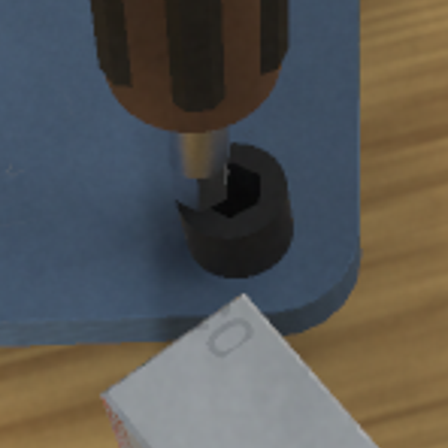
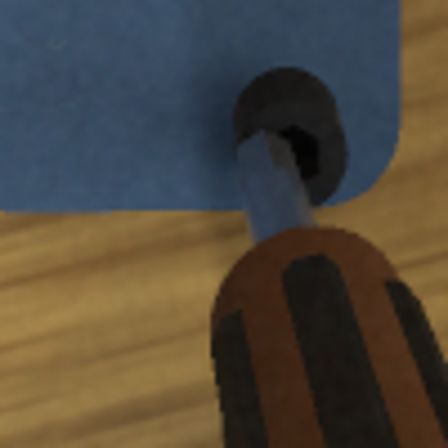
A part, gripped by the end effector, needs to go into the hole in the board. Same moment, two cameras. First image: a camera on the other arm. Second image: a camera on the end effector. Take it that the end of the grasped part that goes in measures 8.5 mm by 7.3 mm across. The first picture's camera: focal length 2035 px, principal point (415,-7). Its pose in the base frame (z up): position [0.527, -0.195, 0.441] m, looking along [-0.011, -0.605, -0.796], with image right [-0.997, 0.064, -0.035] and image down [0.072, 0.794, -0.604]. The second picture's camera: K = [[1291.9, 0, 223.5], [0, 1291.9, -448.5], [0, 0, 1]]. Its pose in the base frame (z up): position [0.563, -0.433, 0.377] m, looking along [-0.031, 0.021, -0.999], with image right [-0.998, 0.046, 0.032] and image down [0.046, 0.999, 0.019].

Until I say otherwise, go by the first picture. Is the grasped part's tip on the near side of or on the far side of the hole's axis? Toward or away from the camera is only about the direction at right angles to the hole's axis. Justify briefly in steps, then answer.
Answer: The first picture: tip at (200,187), hole at (231,189)
The second picture: tip at (262,157), hole at (292,156)
Let g be the gap along the axis, d the offset away from the first picture's camera, and s the offset to the right in the first picture
s ≈ -4.0 mm
In the first picture it looks 1.2 mm out along the axis: 0.54 g + 0.84 d + 0.01 s = 1.2
In the second picture it looks -0.6 mm out along the axis: 0.45 g - 0.89 d - 0.04 s = -0.6
Solving: g = 0.5 mm, d = 1.1 mm
Final answer: Far side
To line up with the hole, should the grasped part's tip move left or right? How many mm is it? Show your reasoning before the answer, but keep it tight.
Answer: Tip at (200,187), hole at (231,189)
Gap along the axis ≈ 0.5 mm
Pushed straight in, it lands at (201,189)
Its miss has a component of 29.3 px left
Scale that way ≈ 7.27 px/mm
Offset = 29.3 / 7.27 = 4.0 mm
Final answer: 4.0 mm right
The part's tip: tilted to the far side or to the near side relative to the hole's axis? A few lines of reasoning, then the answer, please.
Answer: Tip at (200,187)
30 mm back along its center line: (193,72)
If it were straight, that would be at (172,62)
The difference has a component of 14.1 px to the near side
At about 6.39 px/mm, that's 14.1 / 6.39 = 2.2 mm
Its rear end leans asin(2.2 / 30) = 4° that way, so its tip points to the far side
Final answer: Far side
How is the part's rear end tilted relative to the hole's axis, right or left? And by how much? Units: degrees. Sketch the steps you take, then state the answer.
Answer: Tip at (200,187)
30 mm back along its center line: (193,72)
If it were straight, that would be at (172,62)
The difference has a component of 18.5 px right
At about 7.96 px/mm, that's 18.5 / 7.96 = 2.3 mm
Its rear end leans asin(2.3 / 30) = 4° that way, so its tip points left
Final answer: 4 degrees right
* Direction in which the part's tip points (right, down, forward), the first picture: [-0.06, 0.56, 0.83]
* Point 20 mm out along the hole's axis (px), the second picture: (306,236)
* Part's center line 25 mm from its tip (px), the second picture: (294,270)
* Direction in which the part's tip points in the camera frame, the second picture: [-0.12, -0.07, 0.99]
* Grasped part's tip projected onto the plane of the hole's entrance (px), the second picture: (262,155)
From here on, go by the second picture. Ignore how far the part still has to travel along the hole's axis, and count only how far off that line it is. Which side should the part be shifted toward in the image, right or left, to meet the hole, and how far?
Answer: Right, 4.1 mm
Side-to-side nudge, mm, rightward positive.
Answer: 4.1 mm
